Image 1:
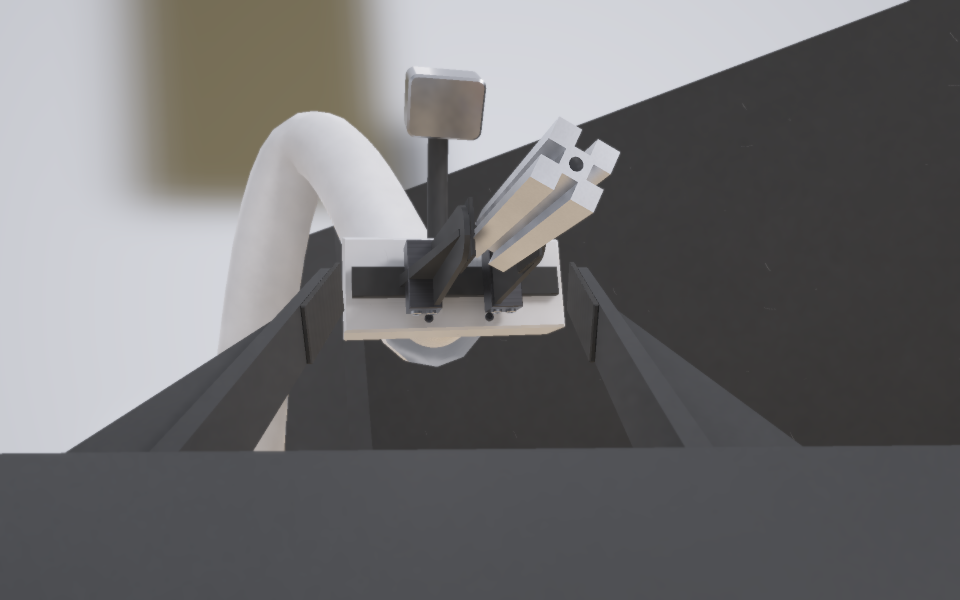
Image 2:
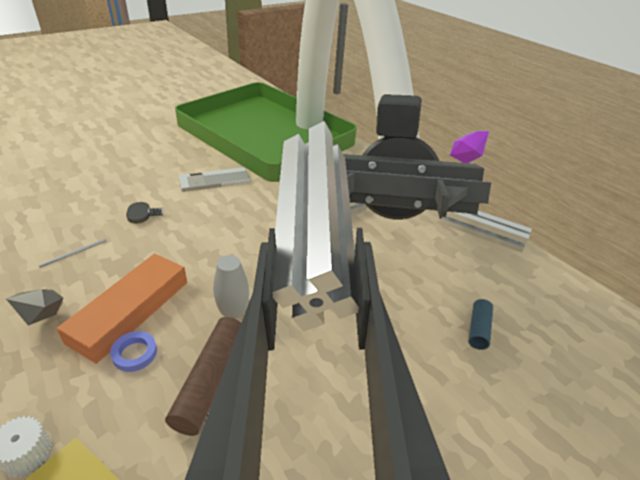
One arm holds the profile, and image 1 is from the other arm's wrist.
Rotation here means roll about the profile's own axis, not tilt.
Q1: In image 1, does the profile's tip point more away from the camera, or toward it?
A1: toward
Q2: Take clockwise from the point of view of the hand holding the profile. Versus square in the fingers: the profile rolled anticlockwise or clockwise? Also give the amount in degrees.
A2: 28 deg anticlockwise
